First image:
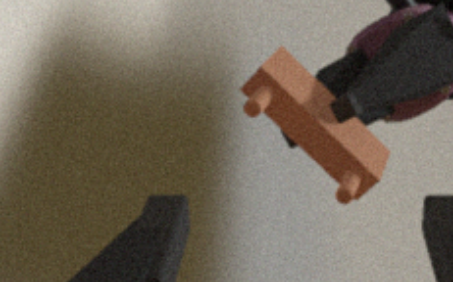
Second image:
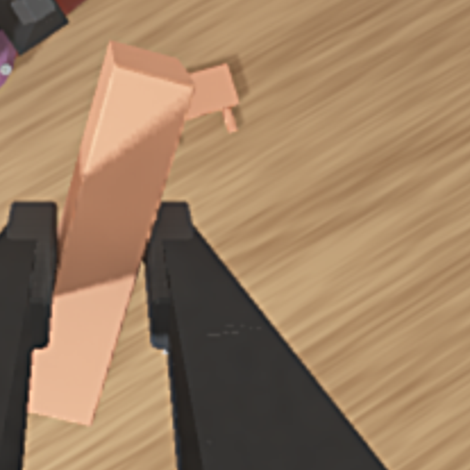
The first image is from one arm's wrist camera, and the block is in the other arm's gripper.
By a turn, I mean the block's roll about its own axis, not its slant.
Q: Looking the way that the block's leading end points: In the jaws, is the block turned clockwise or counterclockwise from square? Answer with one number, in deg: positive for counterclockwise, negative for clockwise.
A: -15
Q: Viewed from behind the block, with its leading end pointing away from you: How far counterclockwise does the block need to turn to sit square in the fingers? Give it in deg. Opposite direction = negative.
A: 15
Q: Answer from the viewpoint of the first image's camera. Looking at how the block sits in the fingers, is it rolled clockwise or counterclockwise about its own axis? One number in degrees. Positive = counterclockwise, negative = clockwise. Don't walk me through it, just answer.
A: 15
